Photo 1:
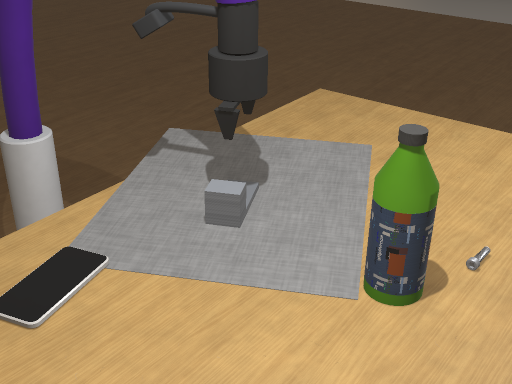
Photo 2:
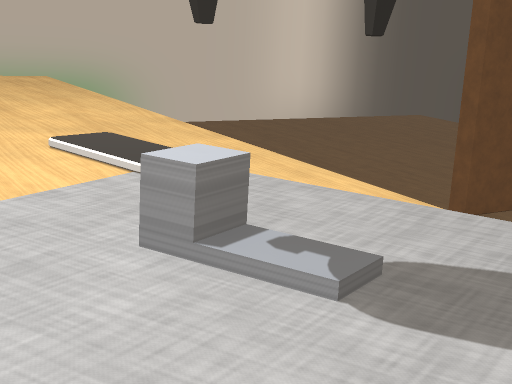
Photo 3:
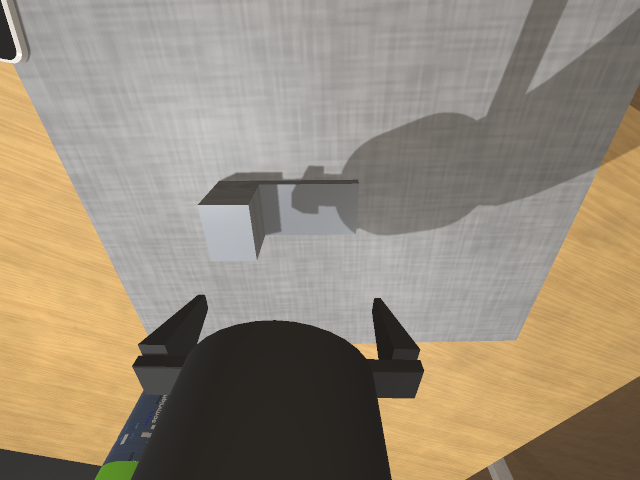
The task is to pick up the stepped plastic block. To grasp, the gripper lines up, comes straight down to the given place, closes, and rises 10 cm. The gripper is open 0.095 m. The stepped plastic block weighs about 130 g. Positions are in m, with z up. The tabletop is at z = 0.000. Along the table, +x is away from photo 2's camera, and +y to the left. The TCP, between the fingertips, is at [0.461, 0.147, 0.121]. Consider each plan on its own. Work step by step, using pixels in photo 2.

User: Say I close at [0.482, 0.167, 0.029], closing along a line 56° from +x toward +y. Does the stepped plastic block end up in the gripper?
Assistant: Open fingertips: [165, 185] and [308, 217]
Their height above the table: 0.029 m
Way in: clear.
The fingers overlap it by 0.022 m from their tips.
Width at the pads: 0.036 m
Once gripped, the pads press on it head-on.
Weight: about 130 g
Center of mass: [222, 216], 0.018 m horizontally from the middle of where it's gripped
The pads can hold that.
Answer: Yes

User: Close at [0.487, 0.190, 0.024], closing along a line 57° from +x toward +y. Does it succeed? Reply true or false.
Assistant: Open fingertips: [125, 191] and [264, 223]
Their height above the table: 0.024 m
Way in: clear.
The fingers overlap it by 0.028 m from their tips.
Width at the pads: 0.036 m
Once gripped, the pads press on it head-on.
Weight: about 130 g
Center of mass: [222, 216], 0.021 m horizontally from the middle of where it's gripped
The pads can hold that.
Answer: true

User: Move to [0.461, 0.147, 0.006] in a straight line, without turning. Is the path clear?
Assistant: Path of the gripper's tip: [282, 29] to [268, 256]
Height above the table: 0.121 m to 0.006 m
After 0.070 m, a finger hits the stepped plastic block at [195, 157].
Answer: No.
